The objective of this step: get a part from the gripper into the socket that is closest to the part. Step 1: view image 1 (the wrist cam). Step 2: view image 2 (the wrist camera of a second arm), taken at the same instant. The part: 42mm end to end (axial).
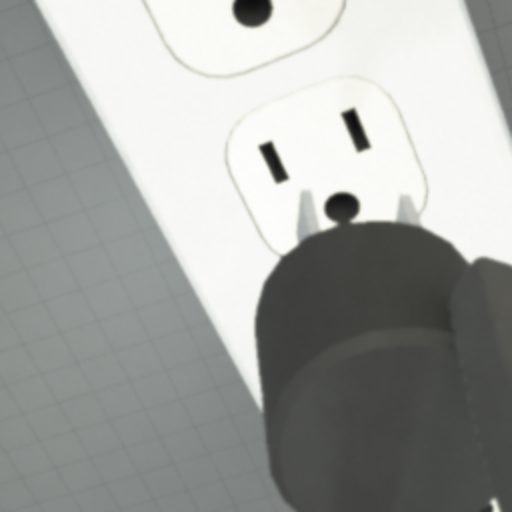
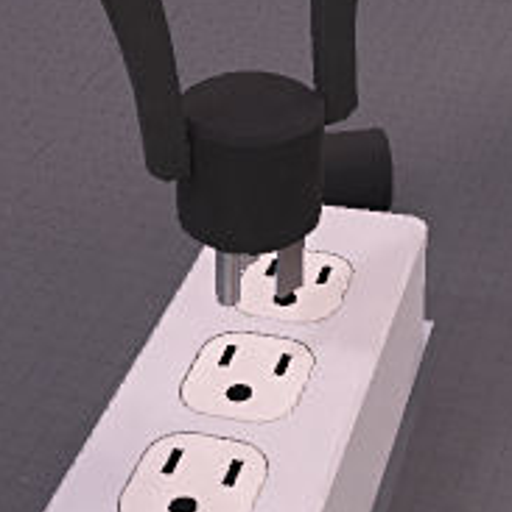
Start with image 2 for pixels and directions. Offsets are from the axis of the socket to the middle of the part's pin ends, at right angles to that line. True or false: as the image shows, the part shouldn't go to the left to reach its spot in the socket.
False
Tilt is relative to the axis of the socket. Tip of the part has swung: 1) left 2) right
1
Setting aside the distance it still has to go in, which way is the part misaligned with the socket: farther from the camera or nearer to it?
Farther
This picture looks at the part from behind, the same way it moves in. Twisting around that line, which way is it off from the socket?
Clockwise.
